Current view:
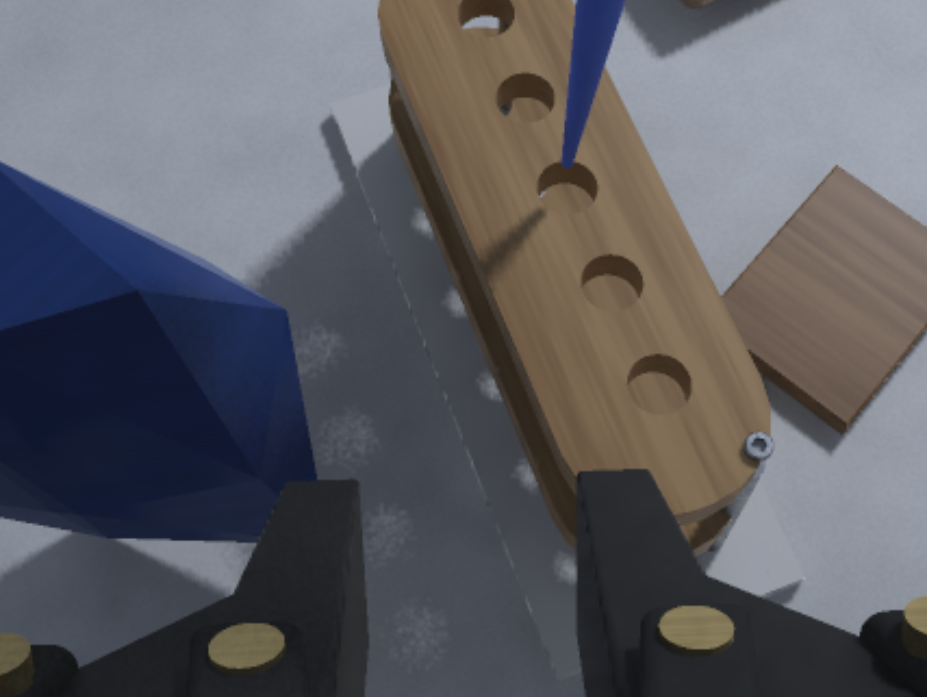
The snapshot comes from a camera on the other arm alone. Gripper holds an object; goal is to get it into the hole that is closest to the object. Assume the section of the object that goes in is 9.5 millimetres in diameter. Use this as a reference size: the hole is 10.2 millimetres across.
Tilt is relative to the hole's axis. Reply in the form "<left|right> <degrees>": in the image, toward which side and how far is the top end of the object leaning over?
right 4
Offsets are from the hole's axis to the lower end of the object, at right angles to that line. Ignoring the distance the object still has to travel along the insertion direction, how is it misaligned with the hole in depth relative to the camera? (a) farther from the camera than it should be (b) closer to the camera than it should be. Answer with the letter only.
a
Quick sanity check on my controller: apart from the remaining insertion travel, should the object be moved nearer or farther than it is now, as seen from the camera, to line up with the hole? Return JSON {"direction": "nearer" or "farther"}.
{"direction": "nearer"}
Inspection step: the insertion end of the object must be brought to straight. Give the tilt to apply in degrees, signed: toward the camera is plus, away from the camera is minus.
-13°
